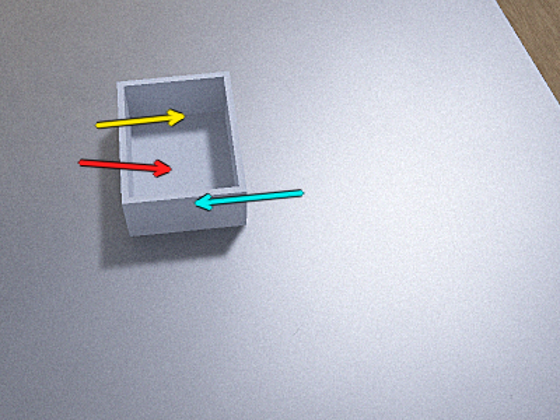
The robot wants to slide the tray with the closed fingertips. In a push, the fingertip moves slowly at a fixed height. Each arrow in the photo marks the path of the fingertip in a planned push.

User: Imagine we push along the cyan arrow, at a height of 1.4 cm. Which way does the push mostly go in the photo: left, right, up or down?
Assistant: left

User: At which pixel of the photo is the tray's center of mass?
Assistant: (181, 156)

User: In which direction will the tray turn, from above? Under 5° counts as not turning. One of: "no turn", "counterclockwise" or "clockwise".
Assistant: clockwise
